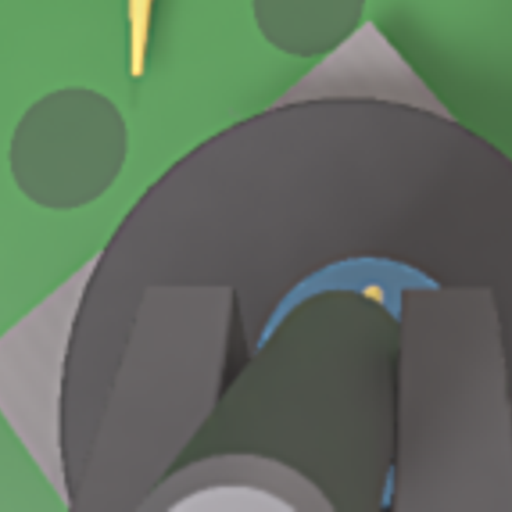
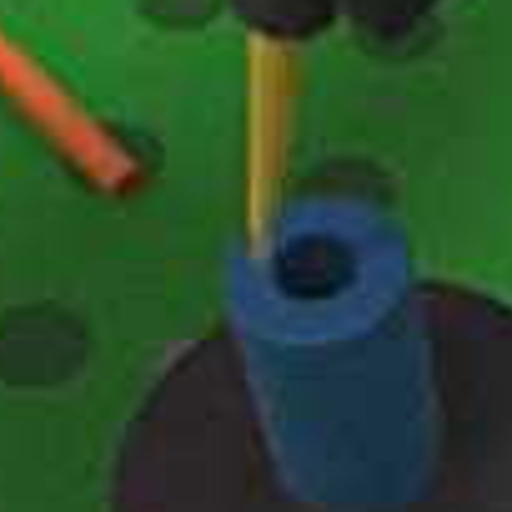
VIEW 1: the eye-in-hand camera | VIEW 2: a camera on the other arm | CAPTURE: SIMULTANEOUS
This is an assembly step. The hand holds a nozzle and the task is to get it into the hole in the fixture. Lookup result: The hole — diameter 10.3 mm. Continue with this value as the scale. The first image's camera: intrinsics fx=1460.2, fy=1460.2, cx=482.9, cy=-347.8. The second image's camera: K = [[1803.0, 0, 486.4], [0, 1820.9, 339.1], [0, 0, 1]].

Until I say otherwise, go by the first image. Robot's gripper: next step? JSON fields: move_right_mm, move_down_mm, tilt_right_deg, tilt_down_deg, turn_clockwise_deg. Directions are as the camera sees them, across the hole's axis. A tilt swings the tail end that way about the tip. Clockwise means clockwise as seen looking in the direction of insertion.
{"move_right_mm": -0.4, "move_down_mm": 7.0, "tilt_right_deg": 5, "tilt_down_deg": -15, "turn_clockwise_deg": 0}
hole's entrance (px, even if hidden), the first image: [365, 378]
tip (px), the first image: [374, 292]
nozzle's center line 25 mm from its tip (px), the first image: [349, 343]
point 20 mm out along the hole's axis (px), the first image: [369, 363]
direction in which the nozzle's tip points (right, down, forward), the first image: [0.00, 0.26, 0.97]
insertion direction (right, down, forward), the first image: [-0.09, 0.49, 0.87]
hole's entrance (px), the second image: [316, 266]
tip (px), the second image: [258, 261]
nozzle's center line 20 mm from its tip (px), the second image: [272, 119]
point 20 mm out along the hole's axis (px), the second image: [287, 145]
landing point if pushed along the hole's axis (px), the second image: [269, 301]
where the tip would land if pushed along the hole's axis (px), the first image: [372, 300]
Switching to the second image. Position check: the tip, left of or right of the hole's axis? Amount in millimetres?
6 mm left
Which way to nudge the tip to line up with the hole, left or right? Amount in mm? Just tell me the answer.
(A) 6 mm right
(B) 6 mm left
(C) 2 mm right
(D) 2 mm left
A
